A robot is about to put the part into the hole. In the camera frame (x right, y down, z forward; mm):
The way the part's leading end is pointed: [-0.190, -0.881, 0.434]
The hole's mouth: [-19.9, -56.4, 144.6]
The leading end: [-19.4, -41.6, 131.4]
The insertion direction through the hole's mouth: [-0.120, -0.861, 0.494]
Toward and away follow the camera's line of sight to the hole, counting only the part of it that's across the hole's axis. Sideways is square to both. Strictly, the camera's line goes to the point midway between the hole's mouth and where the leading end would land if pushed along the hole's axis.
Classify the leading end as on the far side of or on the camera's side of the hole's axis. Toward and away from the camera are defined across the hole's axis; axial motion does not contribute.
Camera's side
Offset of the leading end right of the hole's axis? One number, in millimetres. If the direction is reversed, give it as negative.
-2.0
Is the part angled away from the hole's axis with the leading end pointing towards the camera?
Yes
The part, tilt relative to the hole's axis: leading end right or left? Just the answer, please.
Left
